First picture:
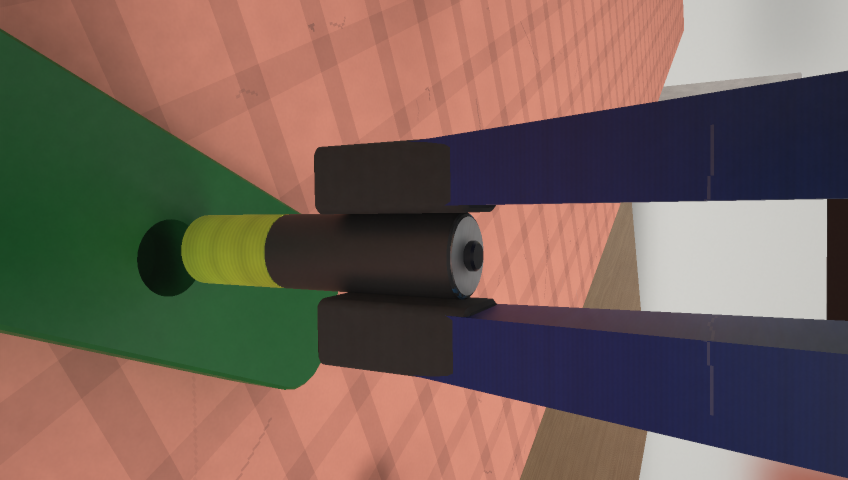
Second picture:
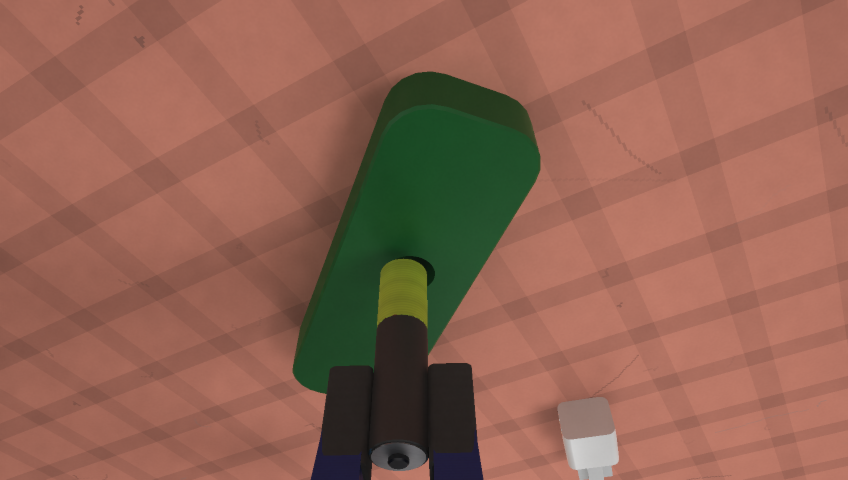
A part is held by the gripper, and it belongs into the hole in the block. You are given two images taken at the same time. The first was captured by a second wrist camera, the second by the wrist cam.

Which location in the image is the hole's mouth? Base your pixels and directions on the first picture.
(171, 257)

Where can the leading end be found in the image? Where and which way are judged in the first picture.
(207, 249)

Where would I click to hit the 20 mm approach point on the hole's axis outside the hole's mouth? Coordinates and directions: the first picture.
(271, 261)

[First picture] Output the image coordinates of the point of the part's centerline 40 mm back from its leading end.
(438, 255)

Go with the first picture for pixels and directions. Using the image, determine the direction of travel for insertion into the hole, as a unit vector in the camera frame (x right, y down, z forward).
[-0.88, 0.00, 0.48]

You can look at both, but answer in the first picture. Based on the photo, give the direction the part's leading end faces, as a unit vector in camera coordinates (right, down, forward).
[-0.88, 0.00, 0.48]

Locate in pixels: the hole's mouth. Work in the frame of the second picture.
(409, 274)

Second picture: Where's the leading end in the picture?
(403, 274)

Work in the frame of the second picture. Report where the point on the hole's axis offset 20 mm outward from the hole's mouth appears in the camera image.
(408, 342)

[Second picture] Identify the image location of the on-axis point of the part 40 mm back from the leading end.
(399, 436)

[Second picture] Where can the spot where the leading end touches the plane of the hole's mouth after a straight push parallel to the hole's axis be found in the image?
(404, 262)

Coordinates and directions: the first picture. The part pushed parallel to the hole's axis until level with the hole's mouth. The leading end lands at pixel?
(191, 248)

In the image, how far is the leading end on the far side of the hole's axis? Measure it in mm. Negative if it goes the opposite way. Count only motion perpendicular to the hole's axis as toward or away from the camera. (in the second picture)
-3.6

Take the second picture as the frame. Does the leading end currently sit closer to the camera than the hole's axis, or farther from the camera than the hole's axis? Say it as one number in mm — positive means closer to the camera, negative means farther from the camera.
3.6
